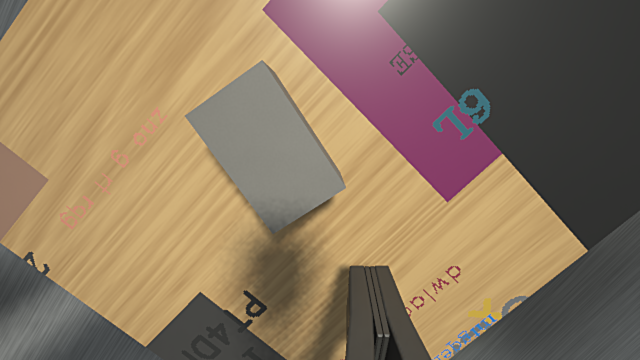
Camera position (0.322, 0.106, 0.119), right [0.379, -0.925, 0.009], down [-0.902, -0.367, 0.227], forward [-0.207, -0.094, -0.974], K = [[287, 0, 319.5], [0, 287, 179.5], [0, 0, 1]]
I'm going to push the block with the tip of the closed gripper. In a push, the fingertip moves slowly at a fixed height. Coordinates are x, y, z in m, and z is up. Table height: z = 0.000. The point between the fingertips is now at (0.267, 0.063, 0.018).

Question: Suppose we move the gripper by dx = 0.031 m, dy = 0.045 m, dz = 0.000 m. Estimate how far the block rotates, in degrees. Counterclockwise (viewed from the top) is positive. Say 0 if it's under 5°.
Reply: 0

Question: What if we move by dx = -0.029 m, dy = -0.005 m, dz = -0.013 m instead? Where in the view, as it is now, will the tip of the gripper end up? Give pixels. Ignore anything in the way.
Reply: (346, 325)

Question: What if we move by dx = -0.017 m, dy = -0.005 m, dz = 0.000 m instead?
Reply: (360, 323)
